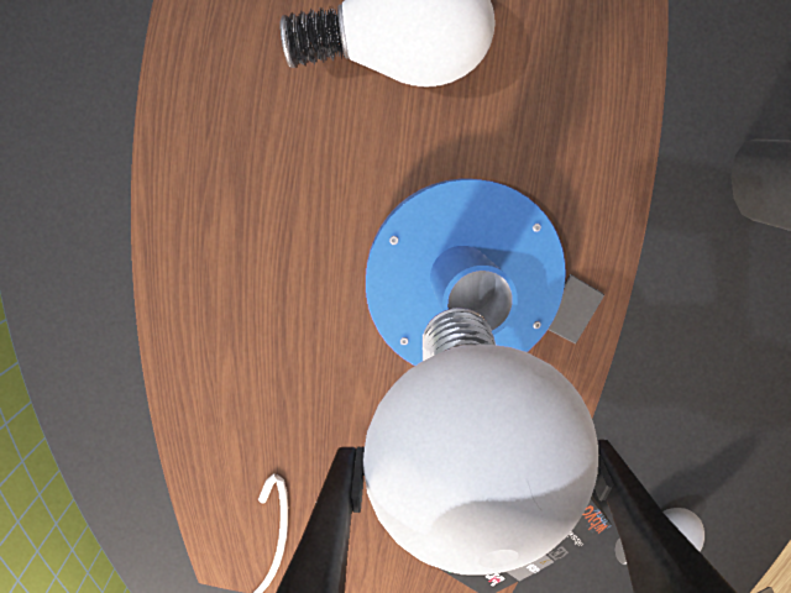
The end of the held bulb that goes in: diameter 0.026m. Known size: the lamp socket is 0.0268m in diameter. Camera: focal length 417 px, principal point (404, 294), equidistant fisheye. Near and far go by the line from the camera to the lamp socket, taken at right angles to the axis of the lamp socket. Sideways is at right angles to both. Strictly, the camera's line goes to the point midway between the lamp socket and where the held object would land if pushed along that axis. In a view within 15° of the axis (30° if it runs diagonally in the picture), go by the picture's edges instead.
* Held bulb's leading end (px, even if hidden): (456, 336)
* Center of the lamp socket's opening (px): (480, 303)
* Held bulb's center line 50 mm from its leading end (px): (475, 432)
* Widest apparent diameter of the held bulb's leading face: 64 px
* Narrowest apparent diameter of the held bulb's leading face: 54 px
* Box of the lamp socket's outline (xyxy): [447, 270, 512, 334]
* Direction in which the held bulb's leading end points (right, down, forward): [0.00, -0.43, 0.90]
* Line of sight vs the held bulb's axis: 32°
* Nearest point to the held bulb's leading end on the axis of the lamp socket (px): (489, 316)
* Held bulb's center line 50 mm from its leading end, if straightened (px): (489, 411)
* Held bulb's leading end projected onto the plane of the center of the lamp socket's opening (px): (450, 322)
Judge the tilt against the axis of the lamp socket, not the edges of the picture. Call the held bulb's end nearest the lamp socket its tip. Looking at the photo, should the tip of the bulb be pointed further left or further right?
It should be pointed further left.
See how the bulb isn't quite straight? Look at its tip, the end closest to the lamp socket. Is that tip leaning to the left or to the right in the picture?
Right
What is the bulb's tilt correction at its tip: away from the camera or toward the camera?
The tip needs 5° away from the camera.
